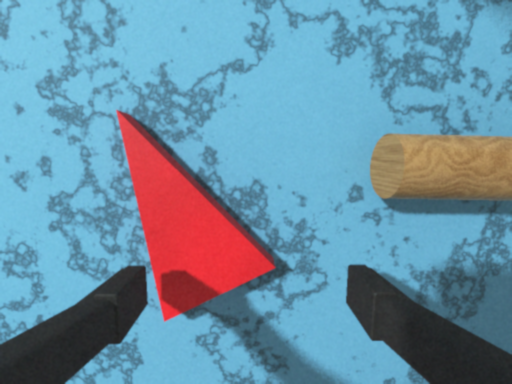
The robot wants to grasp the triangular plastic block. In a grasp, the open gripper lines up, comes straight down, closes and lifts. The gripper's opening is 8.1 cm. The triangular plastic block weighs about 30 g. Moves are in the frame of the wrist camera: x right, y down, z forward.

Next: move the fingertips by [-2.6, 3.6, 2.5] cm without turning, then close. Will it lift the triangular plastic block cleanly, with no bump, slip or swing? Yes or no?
No

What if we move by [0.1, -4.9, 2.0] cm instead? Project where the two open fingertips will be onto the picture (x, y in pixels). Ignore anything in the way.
[166, 168] and [334, 169]

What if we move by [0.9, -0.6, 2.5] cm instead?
[186, 255] and [346, 255]
